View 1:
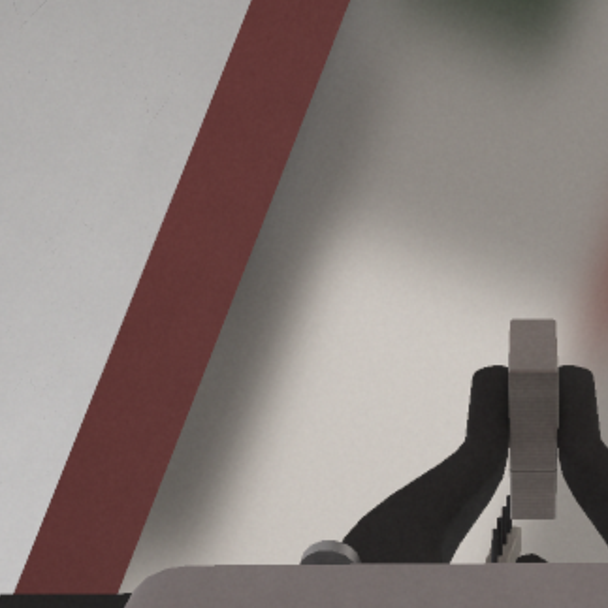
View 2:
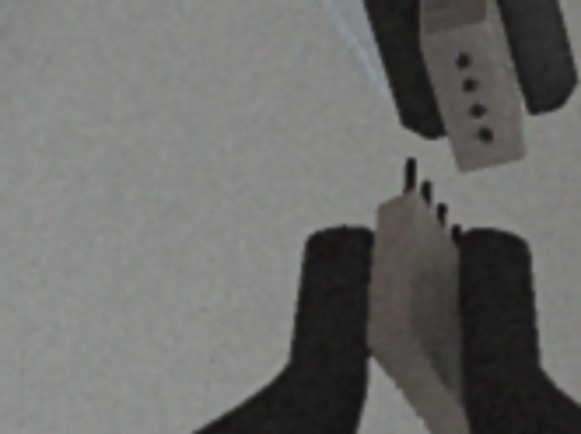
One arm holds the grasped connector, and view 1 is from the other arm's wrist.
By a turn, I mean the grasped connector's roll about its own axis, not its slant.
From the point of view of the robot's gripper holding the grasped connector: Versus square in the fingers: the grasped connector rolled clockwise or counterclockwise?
Counterclockwise

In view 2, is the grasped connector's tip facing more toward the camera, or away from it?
Away

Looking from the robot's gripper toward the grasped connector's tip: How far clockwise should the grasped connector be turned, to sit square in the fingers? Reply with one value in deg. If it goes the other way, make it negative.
31.2

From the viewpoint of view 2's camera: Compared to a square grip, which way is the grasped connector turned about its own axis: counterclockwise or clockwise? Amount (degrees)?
31.2° counterclockwise

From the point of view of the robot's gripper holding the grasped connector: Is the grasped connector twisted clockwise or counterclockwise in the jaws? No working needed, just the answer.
Counterclockwise
